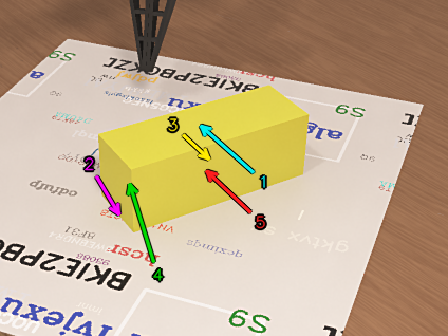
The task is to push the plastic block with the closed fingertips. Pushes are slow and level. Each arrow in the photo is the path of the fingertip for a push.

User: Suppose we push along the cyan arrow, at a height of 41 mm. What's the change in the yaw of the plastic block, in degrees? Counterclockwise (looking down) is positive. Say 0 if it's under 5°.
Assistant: 37
